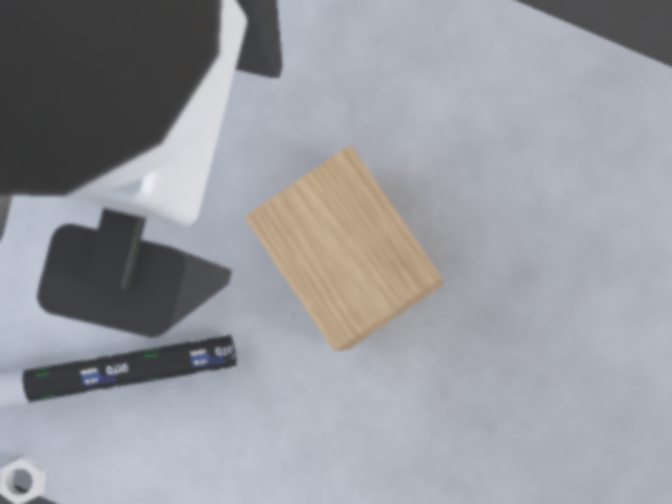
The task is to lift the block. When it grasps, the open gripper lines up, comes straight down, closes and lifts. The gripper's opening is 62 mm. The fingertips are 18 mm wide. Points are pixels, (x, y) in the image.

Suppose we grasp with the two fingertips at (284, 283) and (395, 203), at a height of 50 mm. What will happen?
It's held firmly, and lifts cleanly.
